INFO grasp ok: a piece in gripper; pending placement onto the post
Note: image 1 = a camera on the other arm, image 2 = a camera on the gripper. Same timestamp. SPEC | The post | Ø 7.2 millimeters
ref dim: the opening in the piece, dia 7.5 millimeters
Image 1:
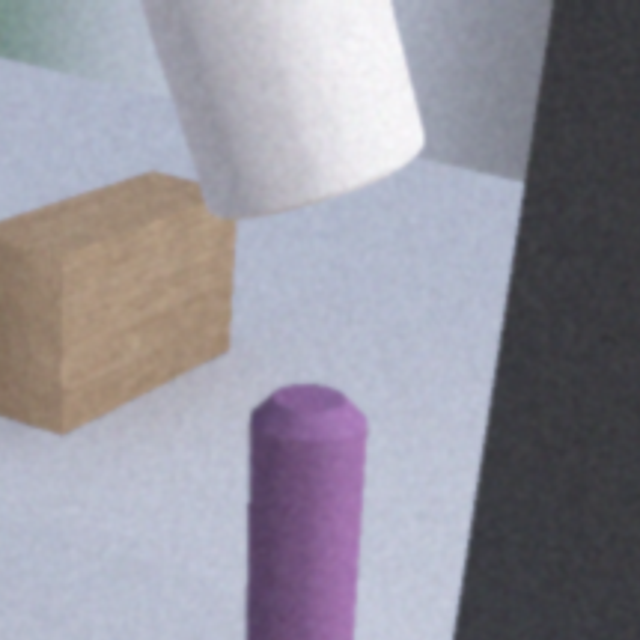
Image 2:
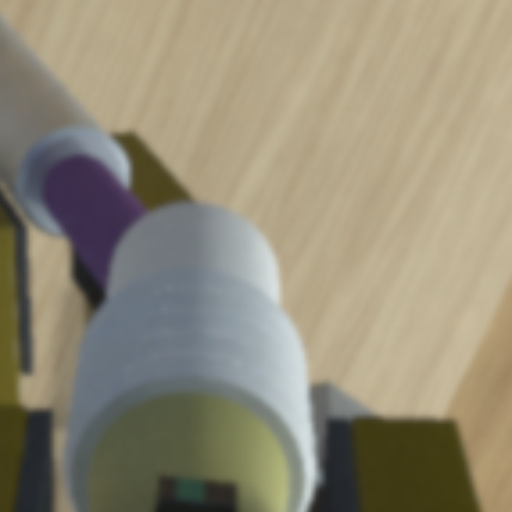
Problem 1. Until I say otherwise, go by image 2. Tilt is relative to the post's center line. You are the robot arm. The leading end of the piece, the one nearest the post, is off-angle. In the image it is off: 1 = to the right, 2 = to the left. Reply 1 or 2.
1

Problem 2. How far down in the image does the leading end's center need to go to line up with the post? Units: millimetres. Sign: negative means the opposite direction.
5

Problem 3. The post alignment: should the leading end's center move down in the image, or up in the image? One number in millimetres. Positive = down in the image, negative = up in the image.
5
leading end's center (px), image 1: [315, 178]
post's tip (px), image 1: [309, 397]
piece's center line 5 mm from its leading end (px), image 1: [289, 87]
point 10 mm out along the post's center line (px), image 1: [316, 223]
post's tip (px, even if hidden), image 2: [153, 283]
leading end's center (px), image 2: [194, 280]
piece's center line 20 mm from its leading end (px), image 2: [191, 388]
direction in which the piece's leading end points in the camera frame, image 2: [-0.05, -0.49, 0.87]
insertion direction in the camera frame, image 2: [-0.38, -0.48, 0.79]
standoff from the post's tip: 11 mm
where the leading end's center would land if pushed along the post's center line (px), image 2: [150, 228]
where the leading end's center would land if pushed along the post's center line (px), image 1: [308, 368]
